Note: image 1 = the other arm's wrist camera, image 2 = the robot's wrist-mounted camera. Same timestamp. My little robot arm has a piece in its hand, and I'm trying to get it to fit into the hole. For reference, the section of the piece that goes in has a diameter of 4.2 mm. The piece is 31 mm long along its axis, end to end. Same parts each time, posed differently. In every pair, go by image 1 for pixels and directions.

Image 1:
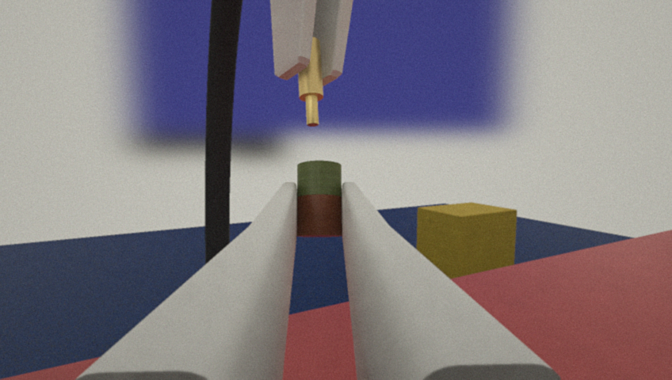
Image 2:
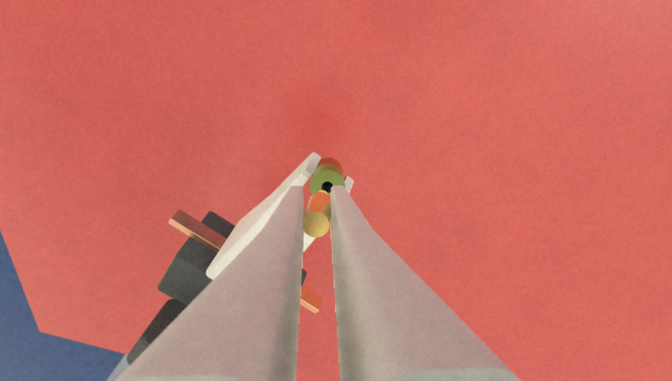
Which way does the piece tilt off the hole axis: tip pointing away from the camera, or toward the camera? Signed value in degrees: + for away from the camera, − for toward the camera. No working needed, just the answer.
0.7
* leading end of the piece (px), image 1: [312, 124]
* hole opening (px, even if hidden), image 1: [319, 165]
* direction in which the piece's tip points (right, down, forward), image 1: [0.06, 0.99, -0.15]

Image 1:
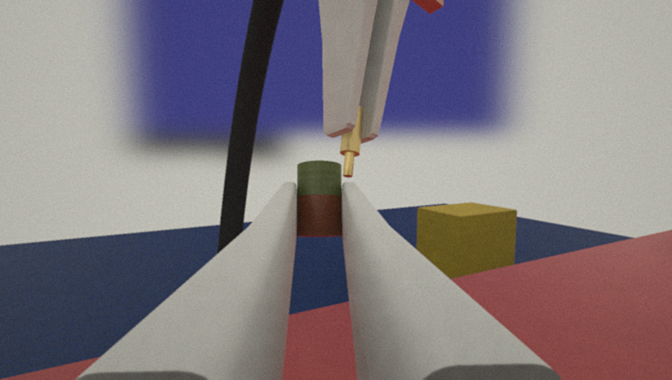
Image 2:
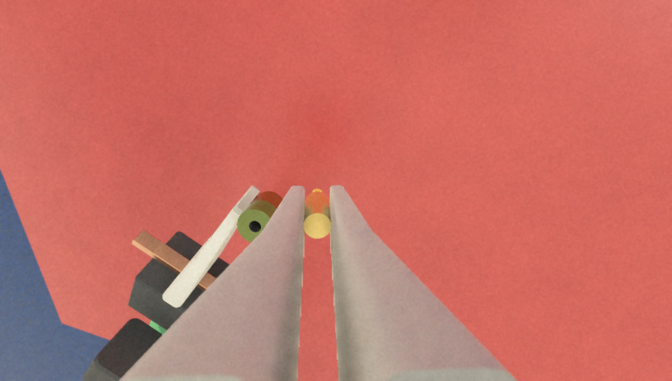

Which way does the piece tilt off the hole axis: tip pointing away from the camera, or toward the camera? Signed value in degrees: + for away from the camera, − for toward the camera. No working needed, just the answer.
-4.3
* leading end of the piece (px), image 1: [347, 176]
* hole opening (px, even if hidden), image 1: [319, 165]
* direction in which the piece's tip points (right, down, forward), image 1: [-0.10, 0.97, -0.24]

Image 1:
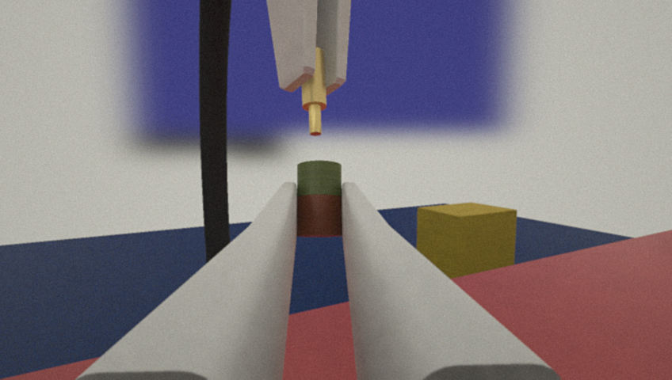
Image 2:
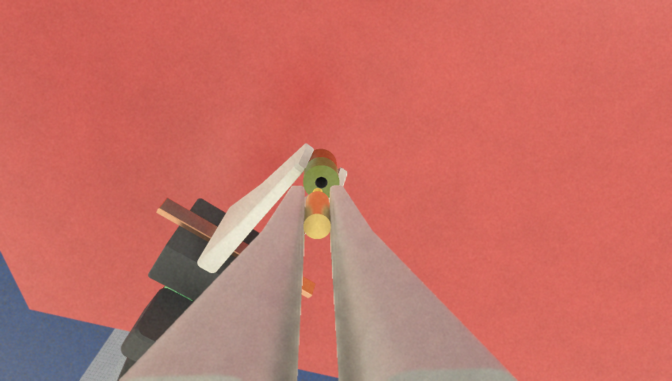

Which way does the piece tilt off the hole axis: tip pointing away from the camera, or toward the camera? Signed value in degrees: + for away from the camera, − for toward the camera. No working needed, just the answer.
-2.4
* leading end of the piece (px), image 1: [315, 134]
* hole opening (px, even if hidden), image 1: [319, 165]
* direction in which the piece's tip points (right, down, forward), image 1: [0.05, 0.98, -0.21]

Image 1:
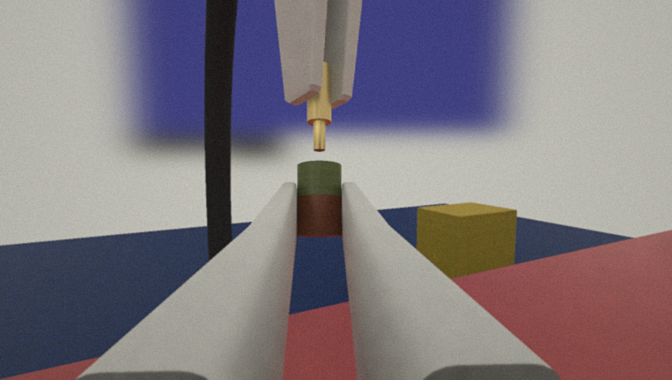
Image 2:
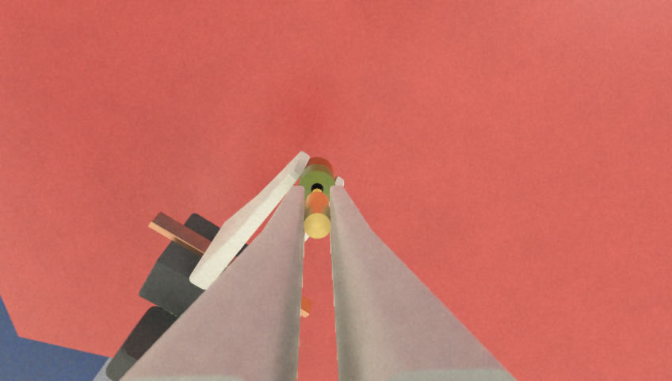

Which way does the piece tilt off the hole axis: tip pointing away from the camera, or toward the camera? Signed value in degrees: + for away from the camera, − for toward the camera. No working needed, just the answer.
0.0
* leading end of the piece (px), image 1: [319, 150]
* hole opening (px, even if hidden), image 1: [319, 165]
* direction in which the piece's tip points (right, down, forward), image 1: [0.01, 0.99, -0.17]

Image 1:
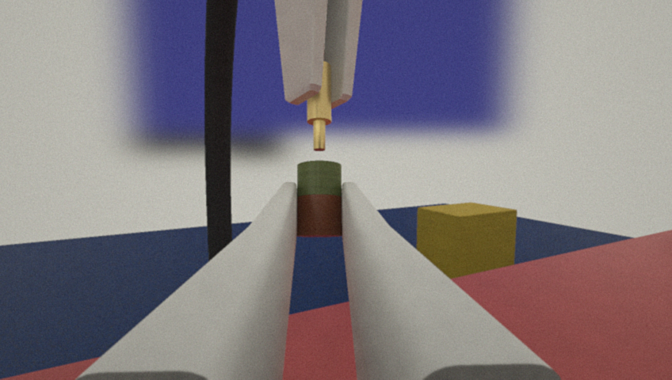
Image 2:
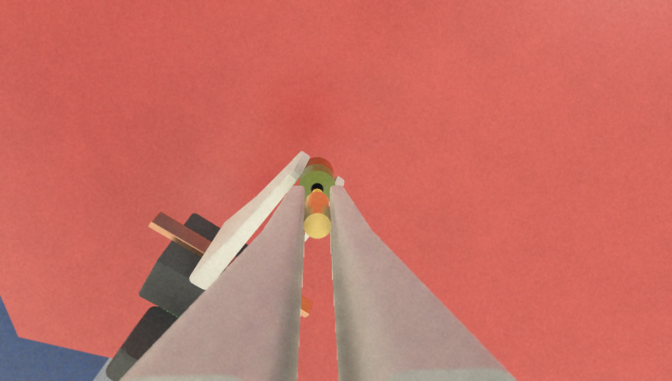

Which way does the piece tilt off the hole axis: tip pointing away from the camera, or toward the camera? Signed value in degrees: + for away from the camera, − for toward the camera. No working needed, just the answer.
0.1
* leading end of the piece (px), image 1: [319, 149]
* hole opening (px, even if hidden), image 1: [319, 165]
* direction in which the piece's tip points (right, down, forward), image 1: [0.01, 0.99, -0.17]
